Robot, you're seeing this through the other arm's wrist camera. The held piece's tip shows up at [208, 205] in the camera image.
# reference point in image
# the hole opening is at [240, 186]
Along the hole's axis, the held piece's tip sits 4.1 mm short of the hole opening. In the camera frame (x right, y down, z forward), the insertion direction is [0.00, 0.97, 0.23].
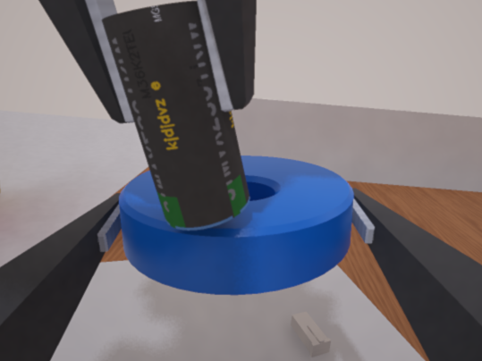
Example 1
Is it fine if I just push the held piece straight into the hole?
No. Tilt the held piece's rear end 11° right and 6° away from the camera, pivoting on its leading end. Shift the held piece 9.0 mm right and 25.0 mm away from the camera. Then slide it straight in.
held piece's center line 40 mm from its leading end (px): [161, 29]
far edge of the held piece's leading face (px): [208, 187]
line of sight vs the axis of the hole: 71°
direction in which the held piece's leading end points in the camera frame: [0.18, 0.92, 0.35]
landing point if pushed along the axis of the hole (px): [208, 221]
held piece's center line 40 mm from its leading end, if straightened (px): [201, 27]
